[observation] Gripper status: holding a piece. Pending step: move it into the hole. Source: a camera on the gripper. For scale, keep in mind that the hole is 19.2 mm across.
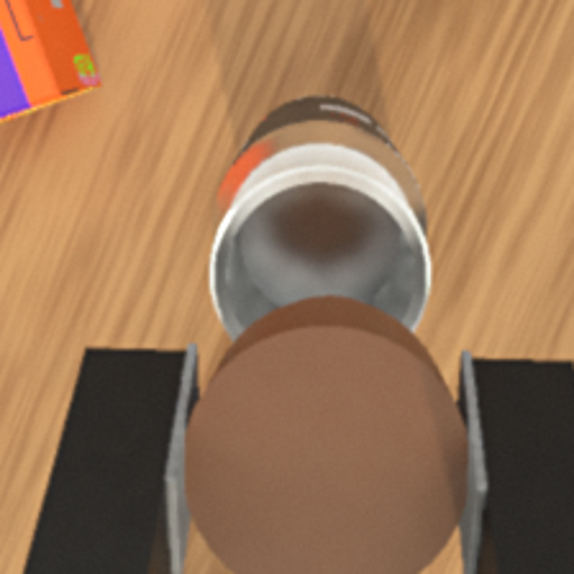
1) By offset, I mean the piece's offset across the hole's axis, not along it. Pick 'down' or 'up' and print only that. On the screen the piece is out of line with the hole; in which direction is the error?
down
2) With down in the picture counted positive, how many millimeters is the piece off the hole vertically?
5.2 mm
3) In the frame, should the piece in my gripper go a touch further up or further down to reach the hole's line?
up
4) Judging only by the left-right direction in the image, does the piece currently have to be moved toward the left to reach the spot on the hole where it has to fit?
Yes
